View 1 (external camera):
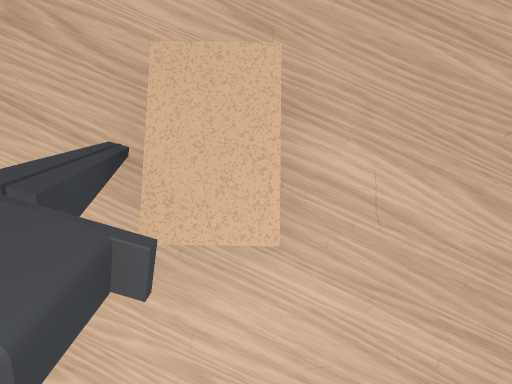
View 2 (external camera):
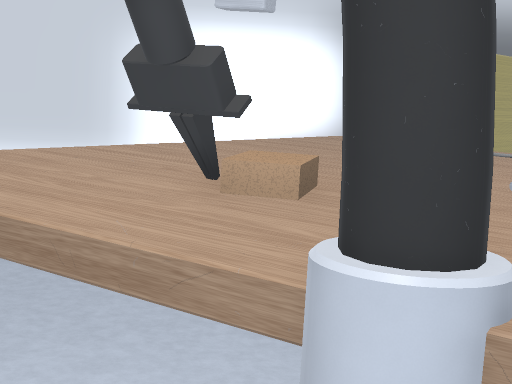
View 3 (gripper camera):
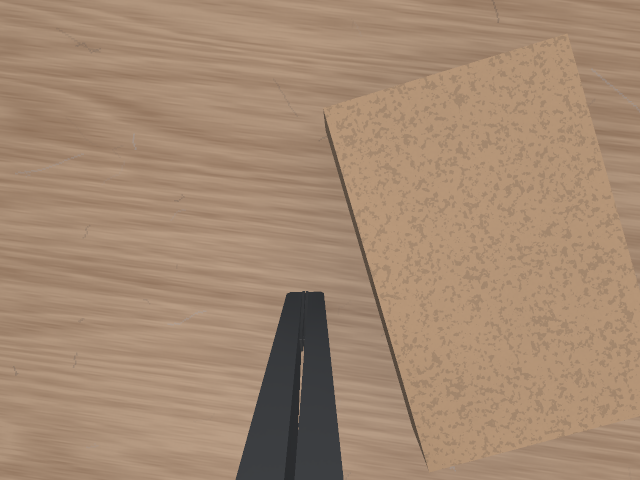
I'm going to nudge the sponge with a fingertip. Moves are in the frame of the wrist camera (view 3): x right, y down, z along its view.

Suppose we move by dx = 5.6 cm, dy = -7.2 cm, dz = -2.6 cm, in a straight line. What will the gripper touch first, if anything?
The sponge
